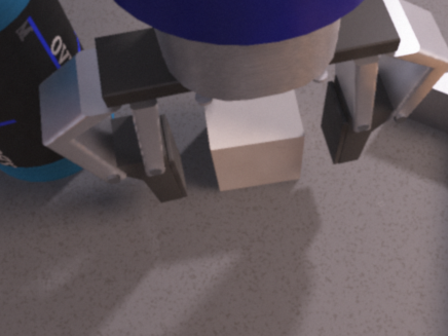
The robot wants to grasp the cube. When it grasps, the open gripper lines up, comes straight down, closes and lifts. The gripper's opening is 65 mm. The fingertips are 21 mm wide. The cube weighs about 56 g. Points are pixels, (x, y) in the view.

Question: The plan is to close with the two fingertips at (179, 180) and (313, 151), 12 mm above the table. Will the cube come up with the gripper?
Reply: Yes.
